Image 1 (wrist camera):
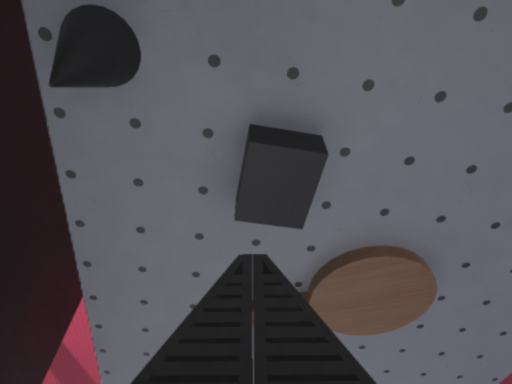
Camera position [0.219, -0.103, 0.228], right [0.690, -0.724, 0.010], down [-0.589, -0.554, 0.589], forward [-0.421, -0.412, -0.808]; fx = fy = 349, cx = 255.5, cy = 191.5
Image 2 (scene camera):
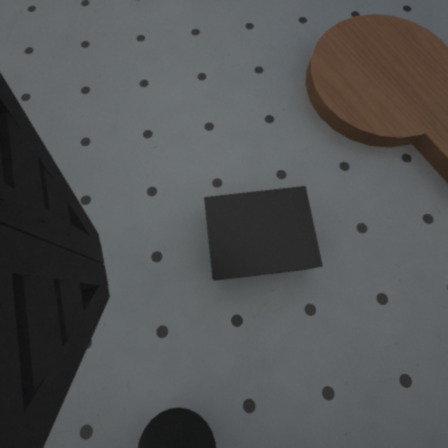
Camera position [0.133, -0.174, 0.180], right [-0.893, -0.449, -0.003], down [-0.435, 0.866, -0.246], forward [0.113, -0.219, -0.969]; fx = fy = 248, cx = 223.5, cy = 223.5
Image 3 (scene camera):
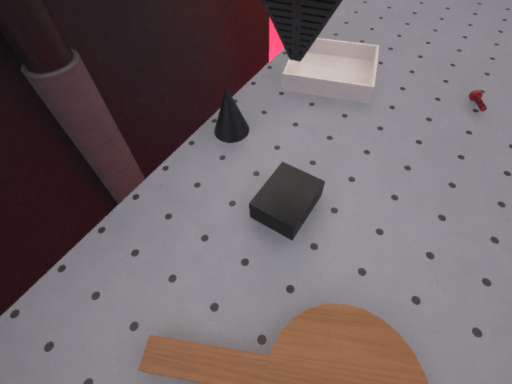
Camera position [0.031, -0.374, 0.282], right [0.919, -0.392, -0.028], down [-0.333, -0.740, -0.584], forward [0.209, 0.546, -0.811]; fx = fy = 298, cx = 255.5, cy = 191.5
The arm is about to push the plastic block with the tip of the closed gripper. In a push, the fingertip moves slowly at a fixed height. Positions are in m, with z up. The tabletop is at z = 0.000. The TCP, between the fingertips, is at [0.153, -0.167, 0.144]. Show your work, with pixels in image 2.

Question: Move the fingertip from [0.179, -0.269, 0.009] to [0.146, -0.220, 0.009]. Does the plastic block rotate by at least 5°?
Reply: Center of mass: [258, 234]
Path: [226, 146] to [235, 219]
Looking along the push, its line passes 0.014 m right of the center of mass.
Pushing on the right turns it counterclockwise.
Answer: Yes
